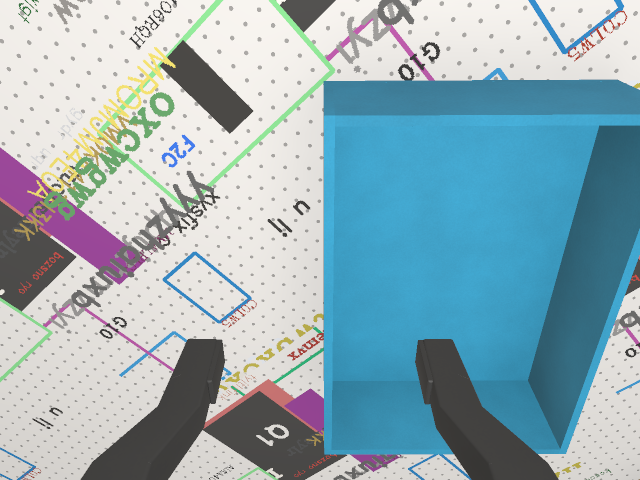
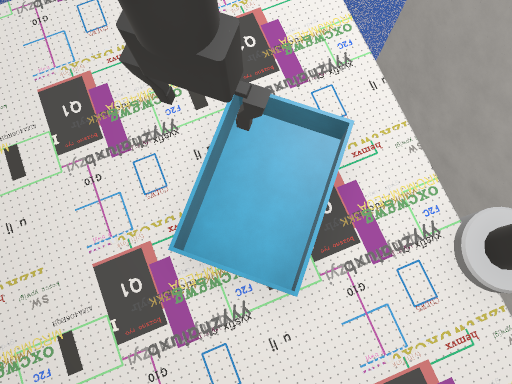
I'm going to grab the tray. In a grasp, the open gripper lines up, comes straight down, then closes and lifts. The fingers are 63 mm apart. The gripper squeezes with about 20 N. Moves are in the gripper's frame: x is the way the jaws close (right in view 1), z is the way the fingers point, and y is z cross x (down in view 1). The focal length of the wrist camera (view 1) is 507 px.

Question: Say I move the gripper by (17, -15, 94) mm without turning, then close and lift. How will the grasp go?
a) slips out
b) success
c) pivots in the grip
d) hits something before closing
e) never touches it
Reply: b

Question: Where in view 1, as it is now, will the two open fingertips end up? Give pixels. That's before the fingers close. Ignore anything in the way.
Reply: (288, 188) and (421, 188)

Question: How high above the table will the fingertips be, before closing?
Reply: 13 mm
